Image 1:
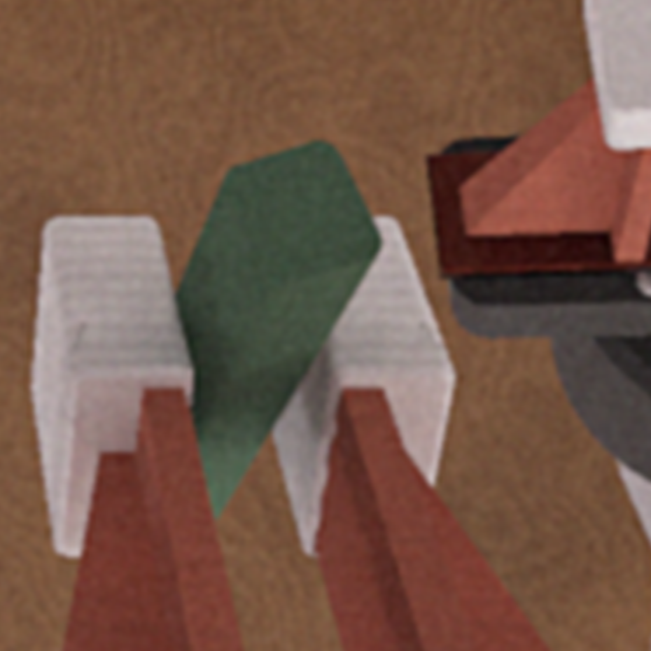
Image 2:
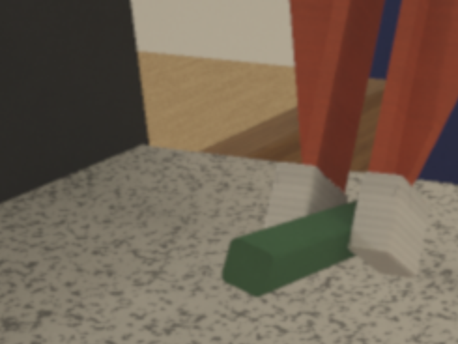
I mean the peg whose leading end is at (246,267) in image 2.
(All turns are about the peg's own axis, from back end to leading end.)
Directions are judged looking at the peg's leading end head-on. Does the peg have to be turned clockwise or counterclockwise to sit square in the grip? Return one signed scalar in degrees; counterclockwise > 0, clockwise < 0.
17

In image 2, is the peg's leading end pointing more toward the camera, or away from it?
toward

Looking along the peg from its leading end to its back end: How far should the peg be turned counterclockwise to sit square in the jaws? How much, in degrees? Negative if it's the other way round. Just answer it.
17

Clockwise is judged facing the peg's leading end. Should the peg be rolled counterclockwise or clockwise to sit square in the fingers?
counterclockwise

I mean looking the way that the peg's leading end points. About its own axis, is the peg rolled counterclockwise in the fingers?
yes
